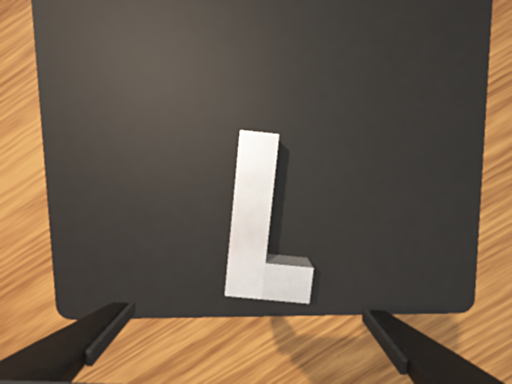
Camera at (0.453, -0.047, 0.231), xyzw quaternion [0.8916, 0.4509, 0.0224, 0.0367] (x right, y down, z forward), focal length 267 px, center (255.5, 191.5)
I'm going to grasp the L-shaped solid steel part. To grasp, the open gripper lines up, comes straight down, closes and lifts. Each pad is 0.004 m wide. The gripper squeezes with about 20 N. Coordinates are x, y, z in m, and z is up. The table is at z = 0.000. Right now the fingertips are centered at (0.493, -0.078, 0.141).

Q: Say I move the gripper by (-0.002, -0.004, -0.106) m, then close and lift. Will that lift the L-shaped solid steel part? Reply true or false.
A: false
